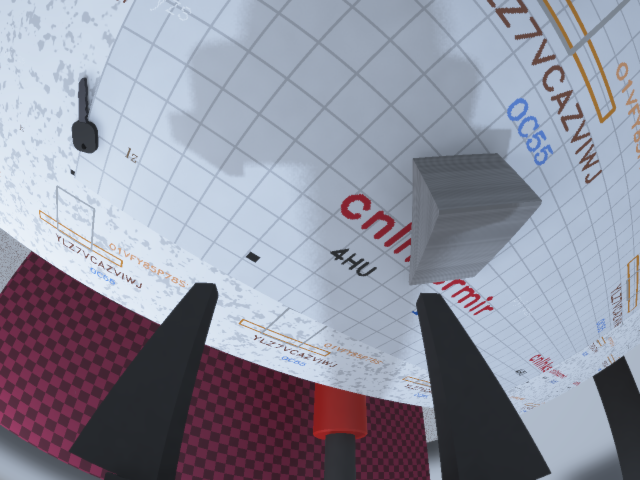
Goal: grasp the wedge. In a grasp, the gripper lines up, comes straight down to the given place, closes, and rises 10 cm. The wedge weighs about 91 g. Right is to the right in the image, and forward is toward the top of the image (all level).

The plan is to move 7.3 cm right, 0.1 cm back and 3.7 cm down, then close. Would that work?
Yes.
